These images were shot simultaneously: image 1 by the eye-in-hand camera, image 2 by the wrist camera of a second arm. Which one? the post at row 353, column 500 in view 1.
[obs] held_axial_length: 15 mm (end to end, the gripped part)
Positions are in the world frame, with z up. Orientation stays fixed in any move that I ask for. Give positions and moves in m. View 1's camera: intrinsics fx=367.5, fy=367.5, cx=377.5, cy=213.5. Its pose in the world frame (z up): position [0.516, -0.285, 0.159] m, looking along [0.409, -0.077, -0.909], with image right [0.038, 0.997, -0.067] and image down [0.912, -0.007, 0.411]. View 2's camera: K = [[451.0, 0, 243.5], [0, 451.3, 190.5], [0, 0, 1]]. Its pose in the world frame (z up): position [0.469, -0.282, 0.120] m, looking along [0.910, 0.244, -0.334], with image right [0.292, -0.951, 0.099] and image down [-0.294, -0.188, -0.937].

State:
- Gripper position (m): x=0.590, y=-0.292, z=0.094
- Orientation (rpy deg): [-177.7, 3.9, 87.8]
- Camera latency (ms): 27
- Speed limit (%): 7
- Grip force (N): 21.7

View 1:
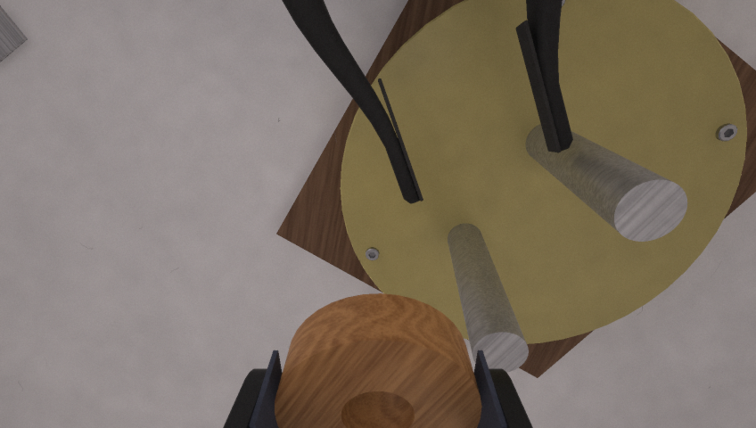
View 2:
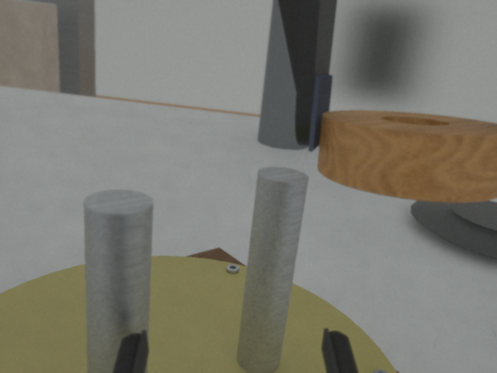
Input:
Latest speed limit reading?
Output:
7%
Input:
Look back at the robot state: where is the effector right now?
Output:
x=0.590, y=-0.292, z=0.094
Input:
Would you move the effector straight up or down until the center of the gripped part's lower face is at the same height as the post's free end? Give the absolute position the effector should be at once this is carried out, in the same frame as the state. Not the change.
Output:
x=0.590, y=-0.292, z=0.088
